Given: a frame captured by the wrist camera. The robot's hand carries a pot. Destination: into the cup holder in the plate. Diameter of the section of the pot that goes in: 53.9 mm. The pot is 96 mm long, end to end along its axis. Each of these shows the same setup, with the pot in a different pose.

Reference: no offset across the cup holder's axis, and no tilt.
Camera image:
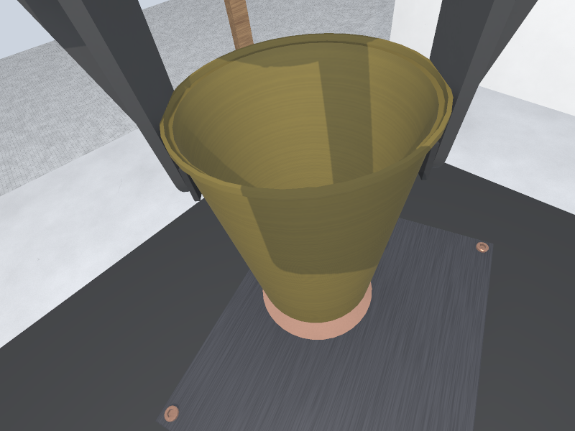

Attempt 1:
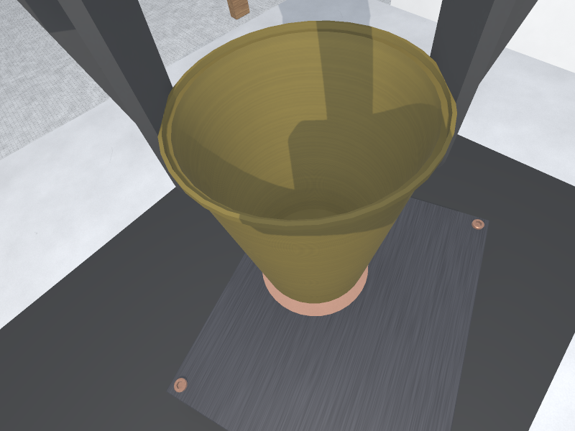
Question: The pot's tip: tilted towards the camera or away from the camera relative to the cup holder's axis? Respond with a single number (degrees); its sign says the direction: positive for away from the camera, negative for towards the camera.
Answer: 0.0
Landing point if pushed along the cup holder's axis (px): (313, 260)
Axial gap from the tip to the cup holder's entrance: 11.9 mm

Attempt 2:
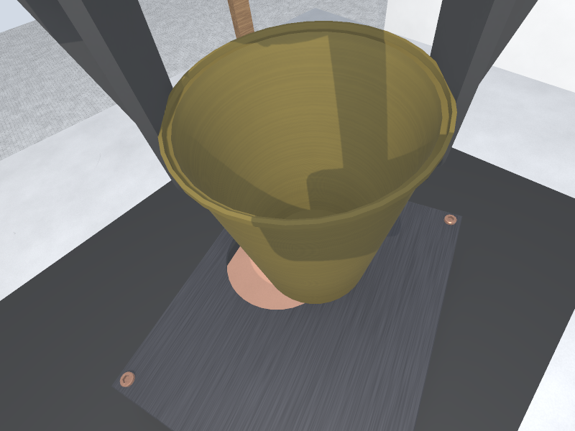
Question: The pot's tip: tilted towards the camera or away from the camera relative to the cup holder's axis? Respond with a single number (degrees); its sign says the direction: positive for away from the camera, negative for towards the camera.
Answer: 5.1
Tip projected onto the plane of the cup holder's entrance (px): (314, 254)
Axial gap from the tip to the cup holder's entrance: 2.6 mm

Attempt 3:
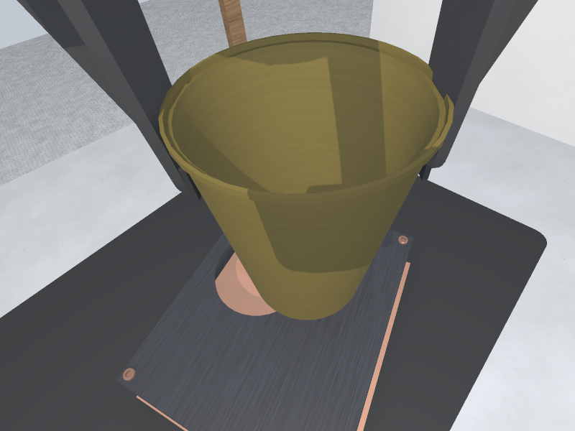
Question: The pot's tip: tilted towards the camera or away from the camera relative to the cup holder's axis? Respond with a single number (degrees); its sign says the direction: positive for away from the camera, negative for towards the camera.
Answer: 1.2
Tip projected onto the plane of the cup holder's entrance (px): (308, 294)
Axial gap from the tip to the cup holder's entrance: 32.0 mm

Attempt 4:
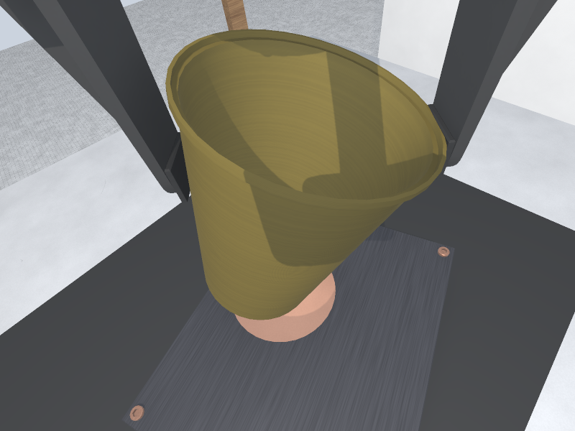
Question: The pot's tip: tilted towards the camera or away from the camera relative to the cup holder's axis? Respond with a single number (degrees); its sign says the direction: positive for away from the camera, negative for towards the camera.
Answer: 6.5
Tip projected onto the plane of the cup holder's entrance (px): (267, 286)
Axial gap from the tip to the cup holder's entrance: 23.5 mm

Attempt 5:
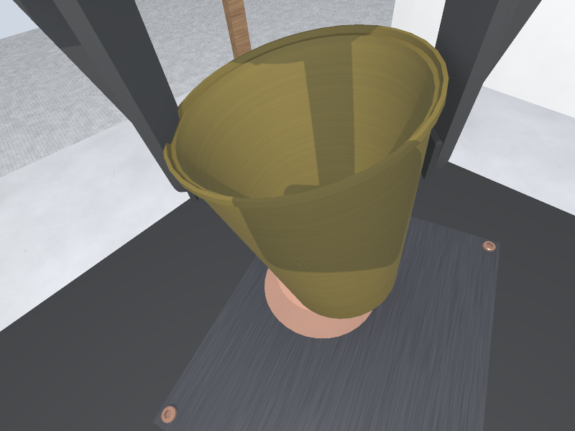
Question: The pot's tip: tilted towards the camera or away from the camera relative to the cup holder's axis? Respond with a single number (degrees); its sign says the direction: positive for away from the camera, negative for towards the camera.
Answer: 2.1
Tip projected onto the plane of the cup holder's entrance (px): (338, 275)
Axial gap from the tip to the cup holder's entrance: 10.8 mm

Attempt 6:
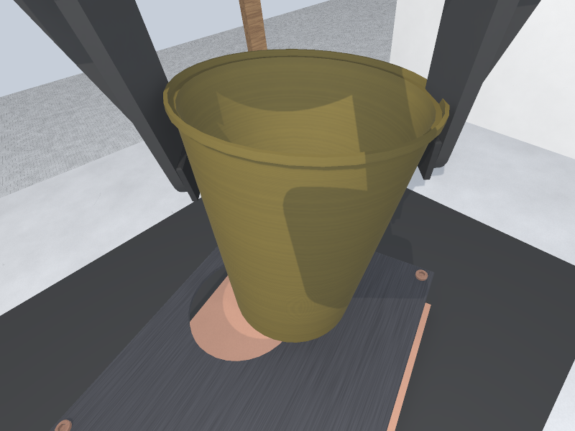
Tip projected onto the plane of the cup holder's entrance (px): (294, 301)
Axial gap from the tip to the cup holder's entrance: 13.0 mm

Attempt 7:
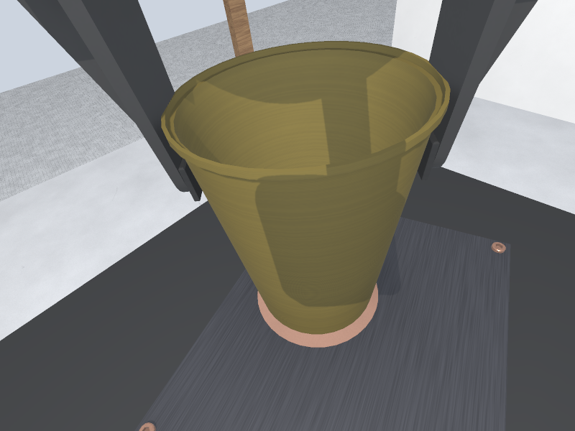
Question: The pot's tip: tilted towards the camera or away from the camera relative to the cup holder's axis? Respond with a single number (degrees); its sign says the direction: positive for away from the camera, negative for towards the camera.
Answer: 0.0
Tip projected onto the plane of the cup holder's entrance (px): (315, 282)
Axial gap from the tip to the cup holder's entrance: 2.1 mm
